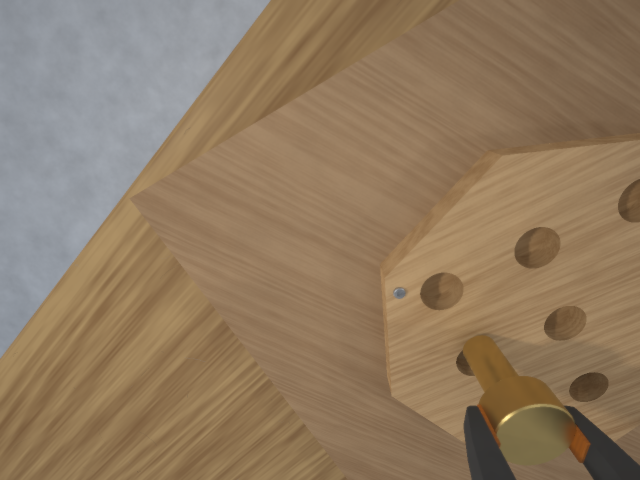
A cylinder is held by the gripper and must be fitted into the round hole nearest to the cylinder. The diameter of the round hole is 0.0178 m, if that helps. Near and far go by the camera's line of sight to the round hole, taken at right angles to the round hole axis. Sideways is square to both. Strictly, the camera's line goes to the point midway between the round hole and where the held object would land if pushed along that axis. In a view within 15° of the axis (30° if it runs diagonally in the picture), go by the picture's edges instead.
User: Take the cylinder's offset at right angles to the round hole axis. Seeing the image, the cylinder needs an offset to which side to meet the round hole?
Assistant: The left
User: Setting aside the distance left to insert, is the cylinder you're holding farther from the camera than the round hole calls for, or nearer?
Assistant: Nearer
